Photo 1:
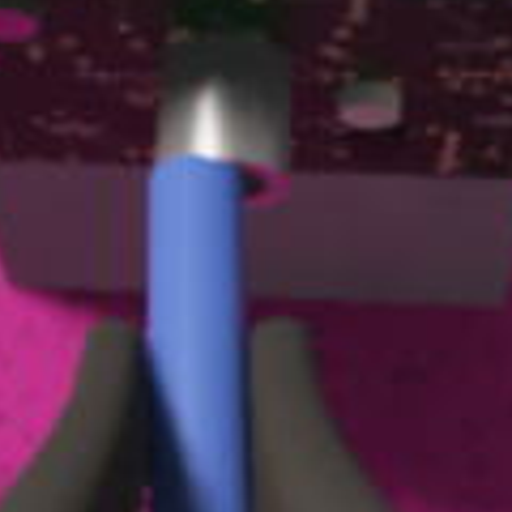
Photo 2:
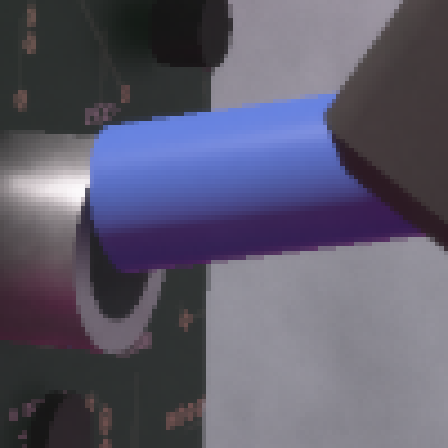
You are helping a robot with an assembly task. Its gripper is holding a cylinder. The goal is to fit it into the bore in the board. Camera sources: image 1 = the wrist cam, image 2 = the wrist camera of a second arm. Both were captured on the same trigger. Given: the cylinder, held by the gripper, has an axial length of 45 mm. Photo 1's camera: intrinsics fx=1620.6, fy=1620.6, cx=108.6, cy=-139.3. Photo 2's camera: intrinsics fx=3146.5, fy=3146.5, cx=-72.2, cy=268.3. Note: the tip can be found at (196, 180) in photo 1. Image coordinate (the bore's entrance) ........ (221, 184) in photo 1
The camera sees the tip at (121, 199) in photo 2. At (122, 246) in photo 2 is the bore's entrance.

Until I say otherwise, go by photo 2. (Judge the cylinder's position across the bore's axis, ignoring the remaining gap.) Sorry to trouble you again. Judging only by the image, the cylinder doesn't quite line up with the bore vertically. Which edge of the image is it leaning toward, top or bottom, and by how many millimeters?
Top, 3 mm
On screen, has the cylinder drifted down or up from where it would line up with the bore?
Up
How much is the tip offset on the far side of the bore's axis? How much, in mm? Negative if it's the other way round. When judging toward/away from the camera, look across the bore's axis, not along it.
-3
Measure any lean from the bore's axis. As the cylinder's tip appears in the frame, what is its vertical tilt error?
Tip tilted down
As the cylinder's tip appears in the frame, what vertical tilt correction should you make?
Tip tilted up
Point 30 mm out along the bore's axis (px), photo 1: (212, 480)
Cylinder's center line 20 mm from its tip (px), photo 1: (198, 360)
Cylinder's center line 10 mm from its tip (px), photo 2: (263, 180)
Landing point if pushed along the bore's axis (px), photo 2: (106, 198)
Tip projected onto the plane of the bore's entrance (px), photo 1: (197, 170)
